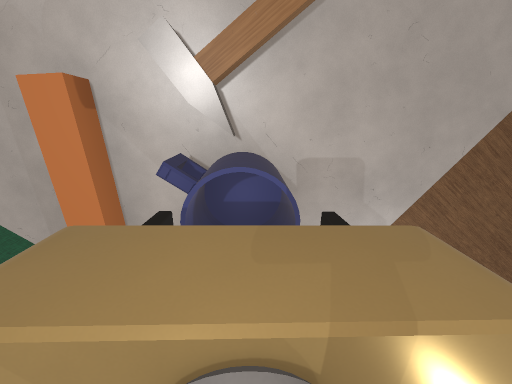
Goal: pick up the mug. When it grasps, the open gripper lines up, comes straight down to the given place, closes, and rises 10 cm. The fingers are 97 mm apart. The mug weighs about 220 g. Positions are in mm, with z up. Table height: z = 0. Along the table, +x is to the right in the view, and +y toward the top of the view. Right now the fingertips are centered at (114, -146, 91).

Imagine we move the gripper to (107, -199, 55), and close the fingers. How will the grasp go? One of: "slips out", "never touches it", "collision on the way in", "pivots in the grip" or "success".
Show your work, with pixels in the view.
Open fingertips: (184, 258) and (295, 257)
Their height above the table: 55 mm
Way in: clear.
The fingers overlap it by 22 mm from their tips.
They meet a corner or a slope.
That's too steep for friction to hold.
Answer: slips out

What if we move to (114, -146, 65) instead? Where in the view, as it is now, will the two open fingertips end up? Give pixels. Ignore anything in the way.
(183, 205) and (310, 205)

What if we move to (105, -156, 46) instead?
(179, 208) and (293, 209)
